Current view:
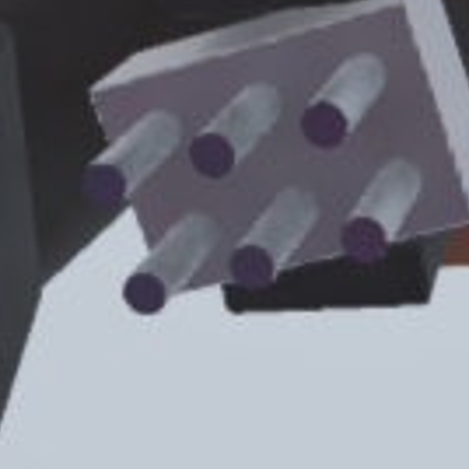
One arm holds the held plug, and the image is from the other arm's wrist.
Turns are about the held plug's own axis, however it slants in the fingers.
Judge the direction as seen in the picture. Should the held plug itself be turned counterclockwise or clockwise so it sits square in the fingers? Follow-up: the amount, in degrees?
12° clockwise
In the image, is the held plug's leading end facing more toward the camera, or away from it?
Toward
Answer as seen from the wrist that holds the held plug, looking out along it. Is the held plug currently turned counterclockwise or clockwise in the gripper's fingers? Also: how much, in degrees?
12° clockwise
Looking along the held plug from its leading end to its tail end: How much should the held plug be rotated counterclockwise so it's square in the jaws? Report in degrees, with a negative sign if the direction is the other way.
-12
